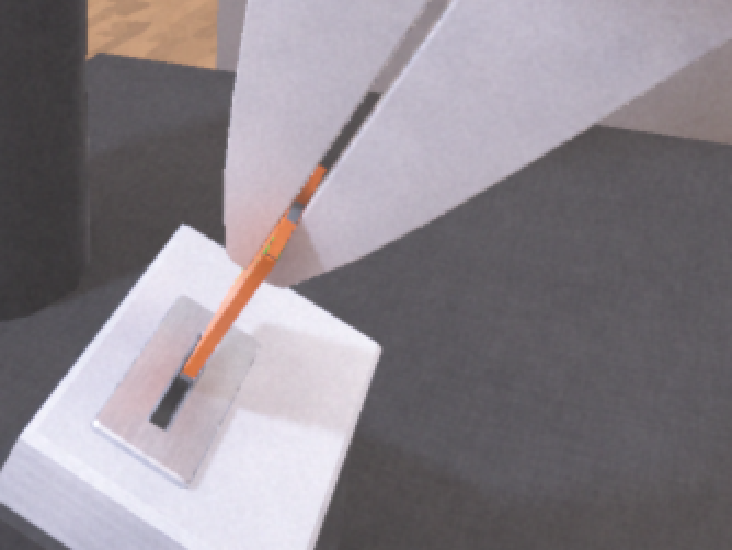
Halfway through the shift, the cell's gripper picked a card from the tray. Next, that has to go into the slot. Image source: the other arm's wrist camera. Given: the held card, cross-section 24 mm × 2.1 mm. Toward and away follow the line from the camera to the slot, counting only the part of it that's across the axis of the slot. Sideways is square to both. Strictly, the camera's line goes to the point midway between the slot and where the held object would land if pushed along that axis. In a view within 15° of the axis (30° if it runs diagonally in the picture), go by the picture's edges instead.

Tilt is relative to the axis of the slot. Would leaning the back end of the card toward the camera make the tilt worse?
Yes

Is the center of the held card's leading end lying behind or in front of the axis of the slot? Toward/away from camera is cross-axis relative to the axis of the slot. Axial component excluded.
behind

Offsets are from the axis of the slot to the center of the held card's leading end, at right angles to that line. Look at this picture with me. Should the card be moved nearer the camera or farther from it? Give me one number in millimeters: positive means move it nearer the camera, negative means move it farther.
+9.6 mm

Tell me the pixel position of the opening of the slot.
(185, 378)

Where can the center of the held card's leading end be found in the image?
(211, 332)

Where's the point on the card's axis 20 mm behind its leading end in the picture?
(261, 259)

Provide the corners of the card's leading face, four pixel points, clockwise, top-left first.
(231, 285), (241, 291), (189, 384), (178, 377)

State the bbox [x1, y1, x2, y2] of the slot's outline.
[149, 333, 217, 429]

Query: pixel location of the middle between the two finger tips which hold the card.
(257, 264)

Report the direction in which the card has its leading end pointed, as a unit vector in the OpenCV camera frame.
[-0.32, 0.61, 0.73]

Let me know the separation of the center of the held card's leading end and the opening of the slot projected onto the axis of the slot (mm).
3.4

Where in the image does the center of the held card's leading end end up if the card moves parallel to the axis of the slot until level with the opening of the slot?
(202, 345)
